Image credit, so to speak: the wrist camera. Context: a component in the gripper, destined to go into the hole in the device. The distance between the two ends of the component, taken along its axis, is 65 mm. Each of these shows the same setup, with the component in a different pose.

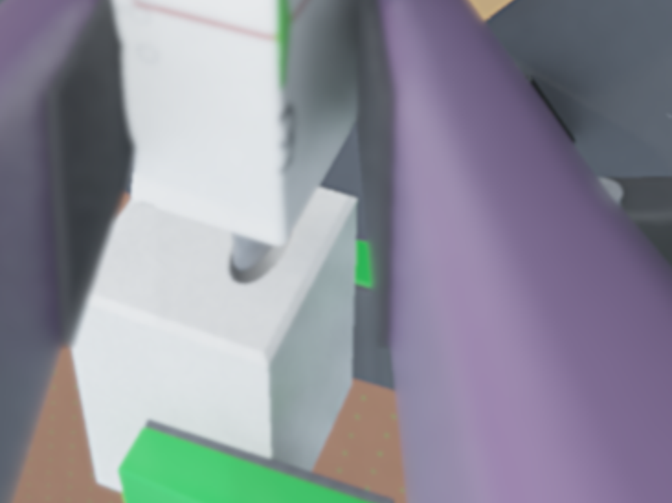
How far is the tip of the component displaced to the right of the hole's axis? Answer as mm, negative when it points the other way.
0

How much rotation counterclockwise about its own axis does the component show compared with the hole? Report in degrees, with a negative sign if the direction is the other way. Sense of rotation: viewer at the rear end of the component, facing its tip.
0

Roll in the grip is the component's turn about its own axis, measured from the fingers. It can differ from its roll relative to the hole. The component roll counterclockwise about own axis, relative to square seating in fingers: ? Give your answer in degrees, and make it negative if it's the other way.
-23

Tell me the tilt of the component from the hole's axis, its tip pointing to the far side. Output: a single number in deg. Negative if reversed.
0

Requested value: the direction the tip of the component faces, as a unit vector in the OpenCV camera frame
[0.00, 0.79, 0.62]

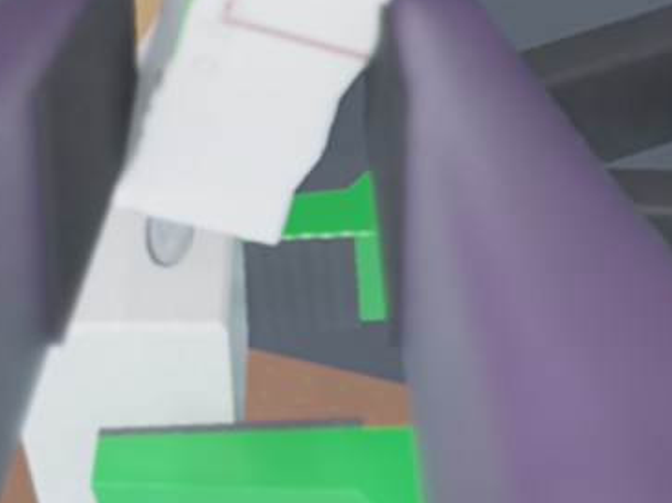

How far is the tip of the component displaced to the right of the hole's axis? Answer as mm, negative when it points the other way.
0

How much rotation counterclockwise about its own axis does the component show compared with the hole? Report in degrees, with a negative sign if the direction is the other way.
0

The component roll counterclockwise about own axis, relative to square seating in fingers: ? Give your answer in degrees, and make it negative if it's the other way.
0

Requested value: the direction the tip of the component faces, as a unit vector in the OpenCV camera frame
[-0.33, 0.73, 0.59]

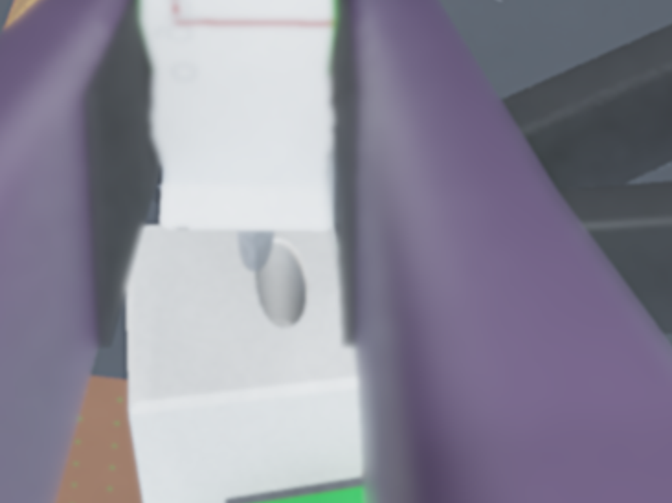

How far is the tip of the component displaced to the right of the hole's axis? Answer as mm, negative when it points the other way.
-2

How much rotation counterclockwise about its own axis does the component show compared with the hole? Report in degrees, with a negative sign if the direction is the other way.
-8

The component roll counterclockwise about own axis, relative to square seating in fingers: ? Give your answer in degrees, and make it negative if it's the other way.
-1

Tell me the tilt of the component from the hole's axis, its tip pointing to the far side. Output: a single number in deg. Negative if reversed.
0

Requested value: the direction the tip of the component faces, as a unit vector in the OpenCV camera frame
[0.00, 0.79, 0.62]

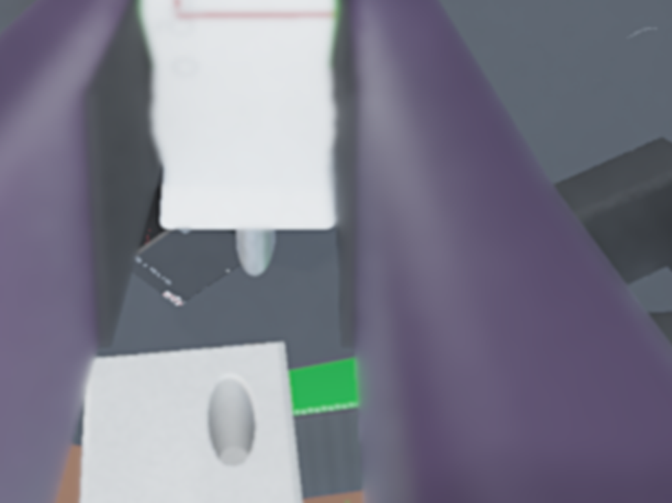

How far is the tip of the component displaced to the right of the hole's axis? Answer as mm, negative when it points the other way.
4

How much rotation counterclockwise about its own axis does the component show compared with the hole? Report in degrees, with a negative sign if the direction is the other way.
-6

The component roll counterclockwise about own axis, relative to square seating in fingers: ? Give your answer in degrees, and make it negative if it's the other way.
0

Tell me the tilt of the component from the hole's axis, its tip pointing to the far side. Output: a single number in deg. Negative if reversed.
0

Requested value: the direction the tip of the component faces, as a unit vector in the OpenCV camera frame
[0.00, 0.80, 0.59]
